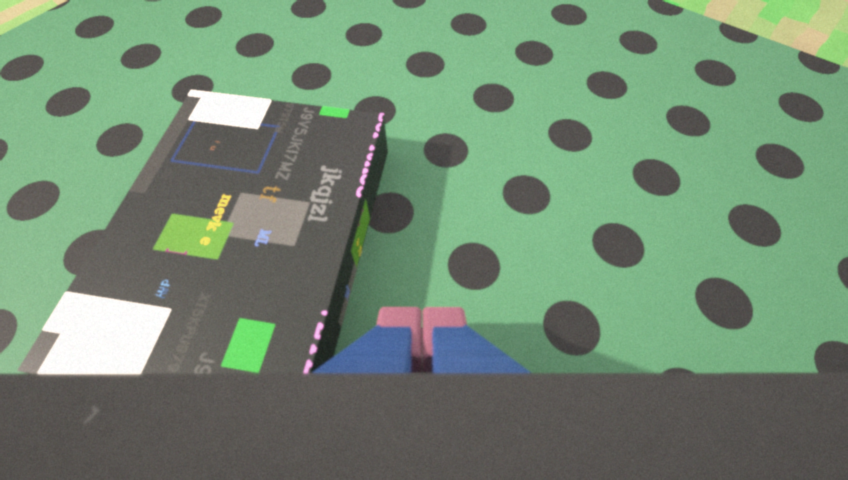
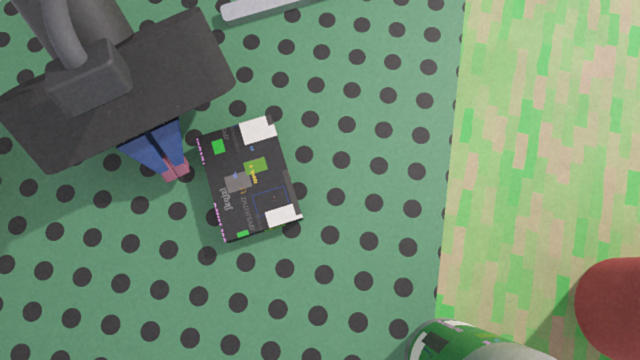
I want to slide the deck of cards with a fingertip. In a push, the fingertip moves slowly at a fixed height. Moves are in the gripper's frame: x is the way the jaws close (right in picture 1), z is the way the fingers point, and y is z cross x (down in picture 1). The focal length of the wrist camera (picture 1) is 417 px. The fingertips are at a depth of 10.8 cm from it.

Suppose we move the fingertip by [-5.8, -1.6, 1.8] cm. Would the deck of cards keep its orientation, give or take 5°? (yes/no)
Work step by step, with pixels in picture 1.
The push goes from [422, 341] to [218, 257].
In picture 1, it goes mostly left.
The center of mass is at [244, 236]. Projected to the push's height, it's at [241, 232].
The push's line passes below the center of mass.
Pushing left, below the center of mass, turns it clockwise.
Answer: no
